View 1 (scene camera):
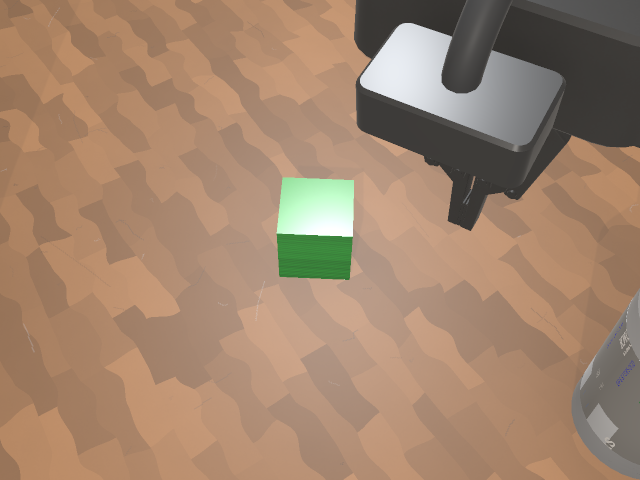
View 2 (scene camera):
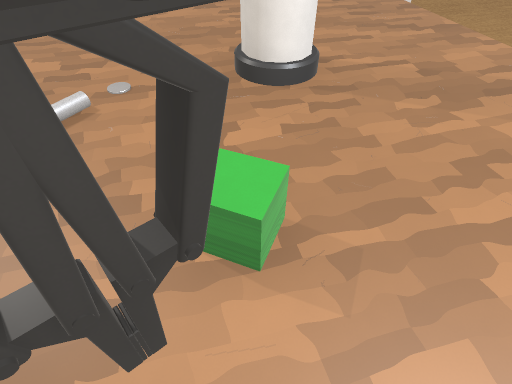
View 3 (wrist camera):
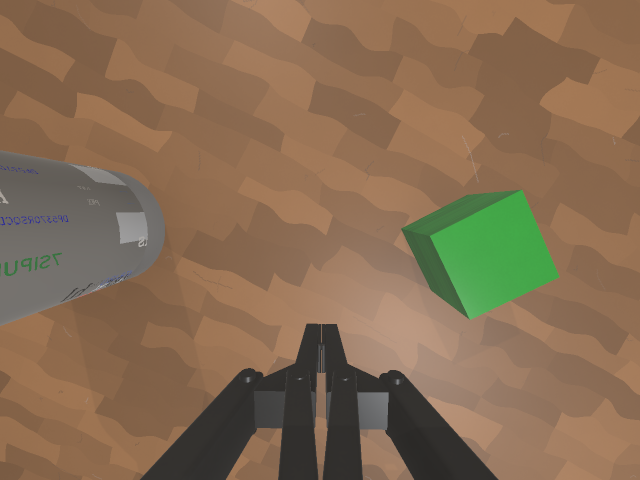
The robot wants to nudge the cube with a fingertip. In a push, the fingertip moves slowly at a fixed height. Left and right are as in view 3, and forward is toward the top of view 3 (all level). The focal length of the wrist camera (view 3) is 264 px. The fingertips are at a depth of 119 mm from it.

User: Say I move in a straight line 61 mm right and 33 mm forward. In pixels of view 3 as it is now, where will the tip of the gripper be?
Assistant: [463, 265]

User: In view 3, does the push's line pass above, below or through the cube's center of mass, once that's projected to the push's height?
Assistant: Through it

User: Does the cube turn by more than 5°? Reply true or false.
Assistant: false

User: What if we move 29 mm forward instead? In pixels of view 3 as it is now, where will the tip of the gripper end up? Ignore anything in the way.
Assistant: [321, 274]

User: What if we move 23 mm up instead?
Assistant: [321, 365]

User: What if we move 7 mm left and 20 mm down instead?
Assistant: [308, 317]

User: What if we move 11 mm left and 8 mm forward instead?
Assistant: [297, 318]
